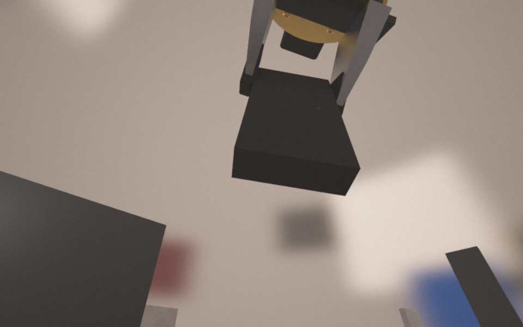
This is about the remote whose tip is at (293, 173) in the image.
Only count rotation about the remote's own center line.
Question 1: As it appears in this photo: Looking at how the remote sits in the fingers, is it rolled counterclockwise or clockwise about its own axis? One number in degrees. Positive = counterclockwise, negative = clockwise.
7.8
